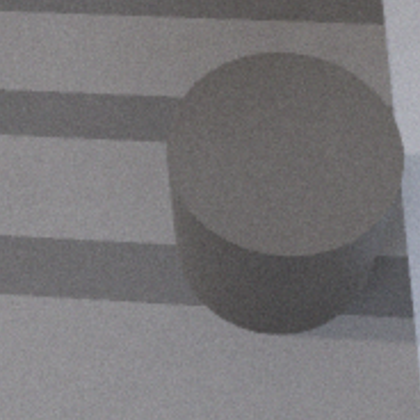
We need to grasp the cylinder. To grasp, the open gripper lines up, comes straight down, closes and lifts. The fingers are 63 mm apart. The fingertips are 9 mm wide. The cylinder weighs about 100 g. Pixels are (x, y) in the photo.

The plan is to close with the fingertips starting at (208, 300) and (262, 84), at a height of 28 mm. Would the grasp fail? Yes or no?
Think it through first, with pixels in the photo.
Way in: clear.
The fingers overlap it by 20 mm from their tips.
Width at the pads: 53 mm
Once gripped, the pads press on it about 10° from head-on.
Weight: about 100 g
Center of mass: (278, 194), 10 mm horizontally from the middle of where it's gripped
The pads can hold that.
Answer: No
